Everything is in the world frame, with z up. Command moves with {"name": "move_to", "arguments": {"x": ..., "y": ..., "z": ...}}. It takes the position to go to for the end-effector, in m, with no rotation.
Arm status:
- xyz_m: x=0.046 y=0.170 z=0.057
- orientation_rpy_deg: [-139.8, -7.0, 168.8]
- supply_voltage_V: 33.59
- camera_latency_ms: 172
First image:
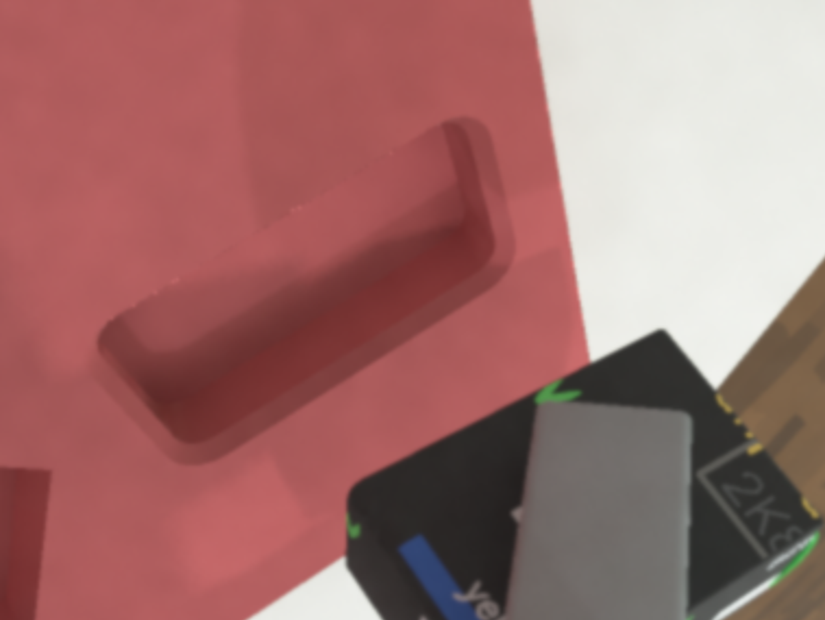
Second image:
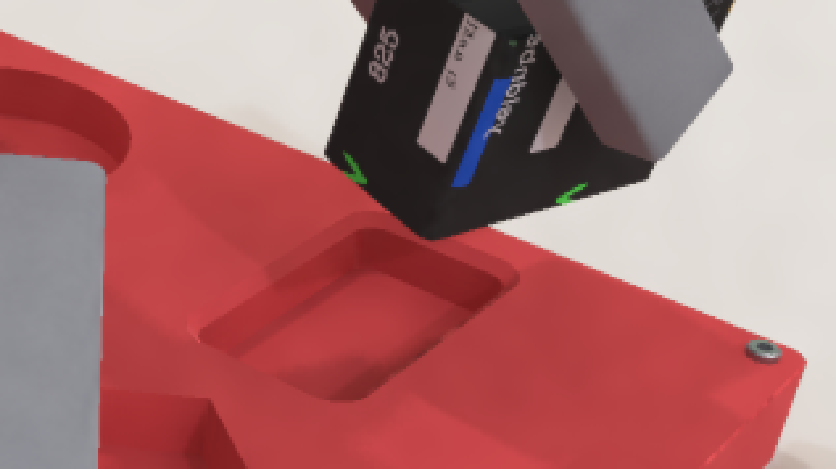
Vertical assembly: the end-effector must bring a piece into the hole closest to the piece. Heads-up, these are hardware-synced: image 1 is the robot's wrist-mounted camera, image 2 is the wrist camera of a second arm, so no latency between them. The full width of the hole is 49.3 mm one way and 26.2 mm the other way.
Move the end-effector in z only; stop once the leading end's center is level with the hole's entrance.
{"name": "move_to", "arguments": {"x": 0.046, "y": 0.170, "z": 0.033}}
